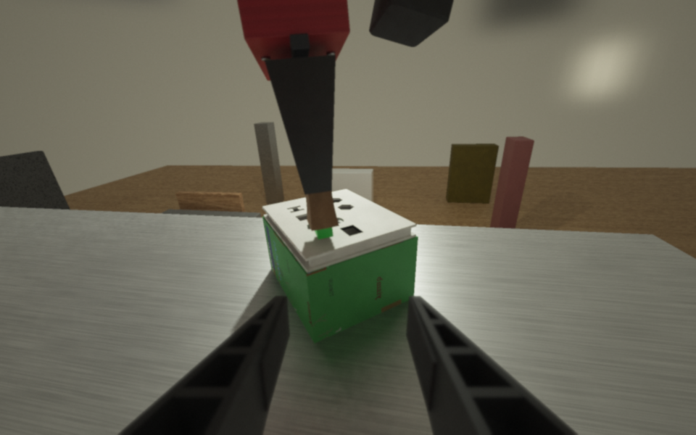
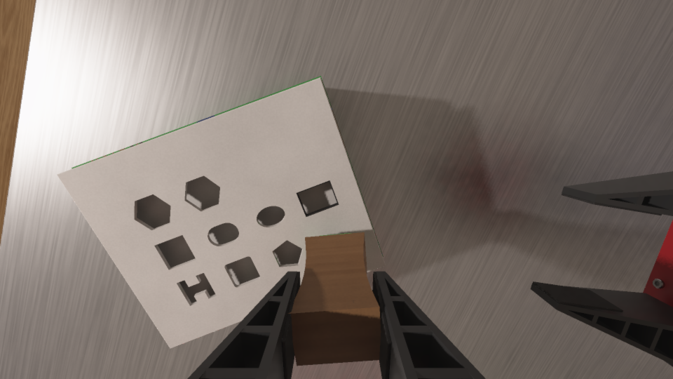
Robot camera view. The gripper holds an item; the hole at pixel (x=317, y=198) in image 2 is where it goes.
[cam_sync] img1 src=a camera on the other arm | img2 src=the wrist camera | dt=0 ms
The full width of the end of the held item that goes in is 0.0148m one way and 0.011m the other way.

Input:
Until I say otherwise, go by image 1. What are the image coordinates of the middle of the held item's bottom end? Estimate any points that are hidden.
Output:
(324, 234)
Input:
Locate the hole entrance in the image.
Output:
(351, 230)
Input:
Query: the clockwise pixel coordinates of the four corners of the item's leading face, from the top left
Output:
(315, 233), (329, 230), (333, 236), (318, 239)
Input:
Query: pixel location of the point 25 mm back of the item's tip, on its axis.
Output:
(319, 201)
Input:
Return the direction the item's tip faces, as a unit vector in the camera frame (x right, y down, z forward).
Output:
[0.11, 0.95, 0.29]
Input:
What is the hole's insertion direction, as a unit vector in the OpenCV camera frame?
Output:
[0.04, 0.92, 0.39]
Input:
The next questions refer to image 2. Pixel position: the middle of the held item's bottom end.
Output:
(336, 244)
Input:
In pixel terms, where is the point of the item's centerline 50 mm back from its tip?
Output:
(336, 324)
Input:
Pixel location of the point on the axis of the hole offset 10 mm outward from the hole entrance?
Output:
(319, 205)
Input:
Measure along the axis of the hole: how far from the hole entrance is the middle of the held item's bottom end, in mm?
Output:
2.7 mm
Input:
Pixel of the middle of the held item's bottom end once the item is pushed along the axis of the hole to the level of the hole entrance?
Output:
(335, 241)
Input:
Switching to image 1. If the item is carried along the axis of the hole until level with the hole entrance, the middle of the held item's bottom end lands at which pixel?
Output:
(324, 238)
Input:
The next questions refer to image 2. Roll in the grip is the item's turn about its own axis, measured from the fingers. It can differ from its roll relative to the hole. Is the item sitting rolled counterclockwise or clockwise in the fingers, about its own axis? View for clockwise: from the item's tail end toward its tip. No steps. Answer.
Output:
Counterclockwise
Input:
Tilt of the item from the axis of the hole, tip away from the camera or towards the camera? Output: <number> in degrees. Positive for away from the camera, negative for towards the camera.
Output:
-1.4
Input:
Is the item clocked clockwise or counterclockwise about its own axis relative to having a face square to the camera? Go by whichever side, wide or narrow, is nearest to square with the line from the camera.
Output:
Counterclockwise
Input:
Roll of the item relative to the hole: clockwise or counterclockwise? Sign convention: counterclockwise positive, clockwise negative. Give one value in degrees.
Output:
-14.3
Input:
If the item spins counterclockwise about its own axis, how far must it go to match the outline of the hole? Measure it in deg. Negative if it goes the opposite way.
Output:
14.3
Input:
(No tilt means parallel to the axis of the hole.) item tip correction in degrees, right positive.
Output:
-7.3
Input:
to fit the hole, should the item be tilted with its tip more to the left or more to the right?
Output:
left
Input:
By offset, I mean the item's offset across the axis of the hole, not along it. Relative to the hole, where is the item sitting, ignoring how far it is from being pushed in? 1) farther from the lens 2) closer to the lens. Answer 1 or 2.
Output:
1
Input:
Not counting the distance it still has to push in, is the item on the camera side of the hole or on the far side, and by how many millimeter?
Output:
On the far side, 22.8 mm.
